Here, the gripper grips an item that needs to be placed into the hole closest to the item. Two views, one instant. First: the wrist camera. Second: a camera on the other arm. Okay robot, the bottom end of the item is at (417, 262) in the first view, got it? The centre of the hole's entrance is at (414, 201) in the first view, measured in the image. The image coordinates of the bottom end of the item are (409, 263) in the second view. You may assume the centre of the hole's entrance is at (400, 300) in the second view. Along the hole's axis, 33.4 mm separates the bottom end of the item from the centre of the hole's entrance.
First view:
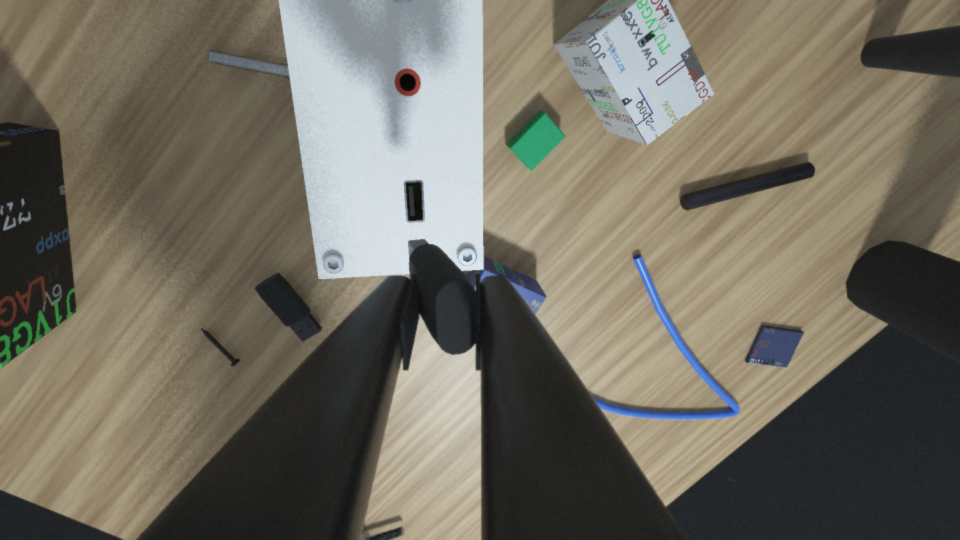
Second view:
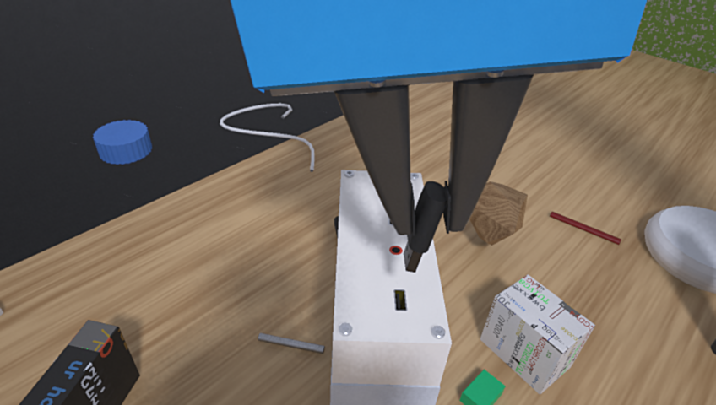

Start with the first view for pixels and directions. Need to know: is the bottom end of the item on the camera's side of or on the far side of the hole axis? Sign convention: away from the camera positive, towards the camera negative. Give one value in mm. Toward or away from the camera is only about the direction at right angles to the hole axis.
7
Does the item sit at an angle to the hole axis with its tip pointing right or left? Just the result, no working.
left
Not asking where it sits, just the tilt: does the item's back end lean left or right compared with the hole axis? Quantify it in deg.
10° right
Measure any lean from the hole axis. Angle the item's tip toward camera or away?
toward
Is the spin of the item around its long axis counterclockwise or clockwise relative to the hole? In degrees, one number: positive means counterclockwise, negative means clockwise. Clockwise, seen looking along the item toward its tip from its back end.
0
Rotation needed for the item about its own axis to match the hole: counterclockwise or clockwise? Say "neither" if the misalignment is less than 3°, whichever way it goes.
neither
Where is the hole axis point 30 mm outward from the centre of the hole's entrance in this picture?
(416, 231)
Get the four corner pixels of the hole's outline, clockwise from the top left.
(405, 182), (421, 182), (423, 220), (408, 221)
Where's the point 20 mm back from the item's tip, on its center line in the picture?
(435, 287)
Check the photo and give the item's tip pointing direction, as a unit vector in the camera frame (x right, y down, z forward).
[-0.31, -0.29, 0.91]
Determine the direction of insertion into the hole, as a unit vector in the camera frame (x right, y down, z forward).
[-0.14, -0.38, 0.91]
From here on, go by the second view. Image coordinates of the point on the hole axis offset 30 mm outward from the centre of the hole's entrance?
(407, 257)
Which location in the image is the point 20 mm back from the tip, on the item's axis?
(422, 227)
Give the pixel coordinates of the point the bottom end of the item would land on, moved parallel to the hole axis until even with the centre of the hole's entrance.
(401, 311)
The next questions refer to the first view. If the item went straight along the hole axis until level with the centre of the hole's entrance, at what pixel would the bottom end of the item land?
(415, 223)
